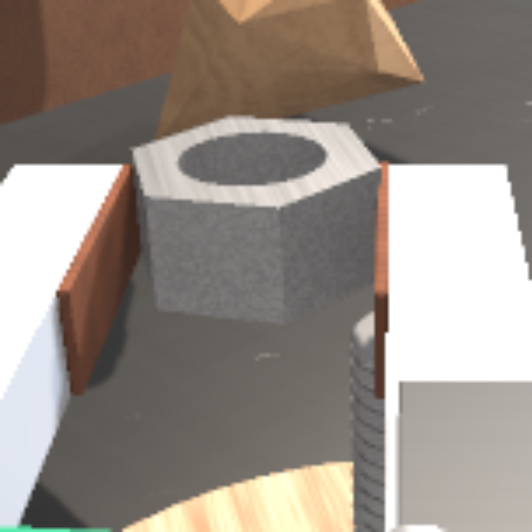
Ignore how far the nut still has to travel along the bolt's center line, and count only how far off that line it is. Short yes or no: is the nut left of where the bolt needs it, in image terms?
Yes
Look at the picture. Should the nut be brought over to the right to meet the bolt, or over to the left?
right
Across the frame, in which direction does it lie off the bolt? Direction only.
left
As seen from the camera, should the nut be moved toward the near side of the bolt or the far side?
near
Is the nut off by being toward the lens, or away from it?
Away from the lens, 3.1 mm.
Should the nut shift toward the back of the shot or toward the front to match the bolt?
Toward the front
